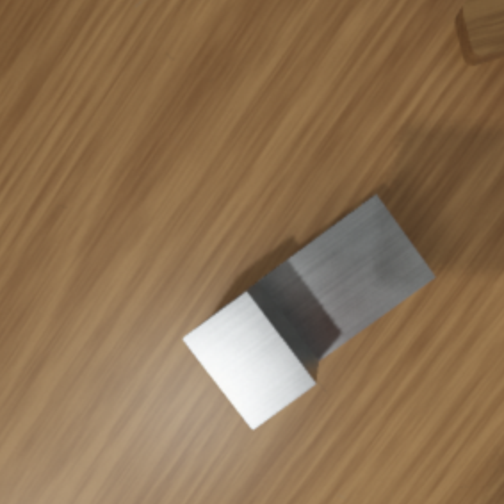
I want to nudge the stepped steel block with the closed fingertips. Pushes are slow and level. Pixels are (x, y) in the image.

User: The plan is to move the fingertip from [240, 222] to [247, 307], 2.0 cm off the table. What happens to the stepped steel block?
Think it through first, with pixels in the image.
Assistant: In the image, it goes mostly down.
The center of mass is at [292, 319].
The push's line passes left of the center of mass.
Pushing down, left of the center of mass, turns it counterclockwise.
Answer: It slides, and turns counterclockwise by about 30° (seen from above).
